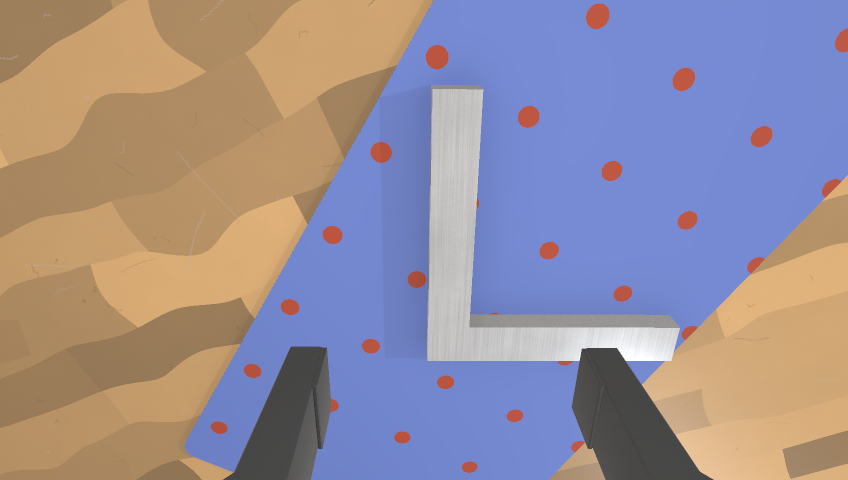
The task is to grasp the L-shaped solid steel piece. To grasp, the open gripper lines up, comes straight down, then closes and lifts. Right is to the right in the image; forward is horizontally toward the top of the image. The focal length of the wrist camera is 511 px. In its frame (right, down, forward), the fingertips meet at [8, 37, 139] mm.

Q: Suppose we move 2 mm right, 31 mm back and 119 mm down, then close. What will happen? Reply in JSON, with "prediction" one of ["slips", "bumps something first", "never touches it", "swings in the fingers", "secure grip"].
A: {"prediction": "secure grip"}

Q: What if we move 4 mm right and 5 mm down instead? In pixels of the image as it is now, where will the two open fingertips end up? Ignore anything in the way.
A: [345, 366] and [584, 367]

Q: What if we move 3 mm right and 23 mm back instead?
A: [347, 441] and [578, 441]

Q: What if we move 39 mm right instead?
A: [474, 376] and [718, 376]

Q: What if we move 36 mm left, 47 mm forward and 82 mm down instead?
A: [257, 136] and [434, 138]

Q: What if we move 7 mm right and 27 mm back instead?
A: [359, 450] and [587, 450]

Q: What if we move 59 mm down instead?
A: [353, 274] and [531, 275]

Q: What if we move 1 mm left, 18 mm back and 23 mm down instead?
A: [342, 374] and [546, 375]
